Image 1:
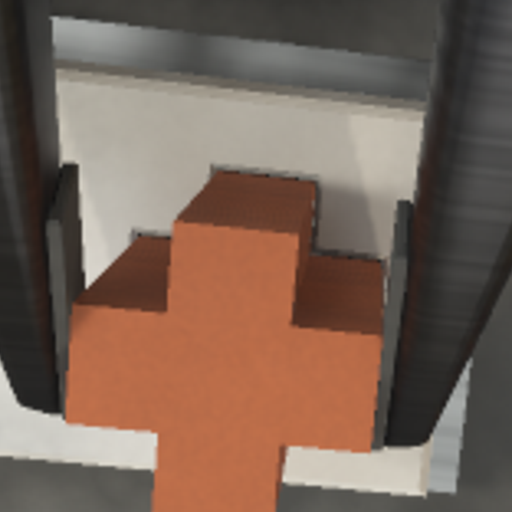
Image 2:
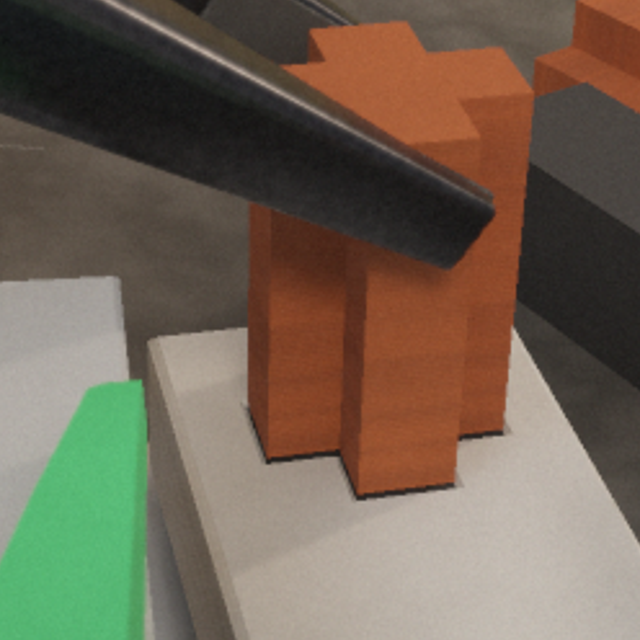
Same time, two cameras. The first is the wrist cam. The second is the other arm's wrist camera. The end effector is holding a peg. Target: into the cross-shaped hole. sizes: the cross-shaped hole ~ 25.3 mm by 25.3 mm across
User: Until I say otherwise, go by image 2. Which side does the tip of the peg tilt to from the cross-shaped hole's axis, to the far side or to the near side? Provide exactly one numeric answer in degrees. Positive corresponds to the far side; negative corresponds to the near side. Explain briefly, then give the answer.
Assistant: Tip at [374, 415]
30 mm back along its center line: [386, 163]
If it were straight, that would be at [386, 163]
The difference has a component of 0.0 px to the near side
At about 4.99 px/mm, that's 0.0 / 4.99 = 0.0 mm
Its rear end leans asin(0.0 / 30) = 0° that way
Answer: 0

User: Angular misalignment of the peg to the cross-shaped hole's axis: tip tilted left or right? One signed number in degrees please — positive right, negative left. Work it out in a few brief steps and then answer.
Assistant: Tip at [374, 415]
30 mm back along its center line: [386, 163]
If it were straight, that would be at [386, 163]
The difference has a component of 0.0 px right
At about 10.38 px/mm, that's 0.0 / 10.38 = 0.0 mm
Its rear end leans asin(0.0 / 30) = 0° that way
Answer: 0
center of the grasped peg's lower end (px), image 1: [256, 296]
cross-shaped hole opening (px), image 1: [255, 296]
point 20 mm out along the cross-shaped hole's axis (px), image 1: [241, 334]
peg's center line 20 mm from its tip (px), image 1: [241, 334]
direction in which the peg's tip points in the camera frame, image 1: [-0.06, -0.25, 0.97]
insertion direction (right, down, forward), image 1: [-0.06, -0.25, 0.97]
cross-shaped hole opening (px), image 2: [374, 416]
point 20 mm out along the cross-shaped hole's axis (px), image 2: [382, 253]
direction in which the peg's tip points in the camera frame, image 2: [-0.01, 0.85, 0.52]
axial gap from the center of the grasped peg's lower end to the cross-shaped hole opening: 0.2 mm
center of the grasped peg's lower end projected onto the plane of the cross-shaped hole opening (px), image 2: [374, 416]
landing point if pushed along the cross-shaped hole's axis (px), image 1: [256, 296]
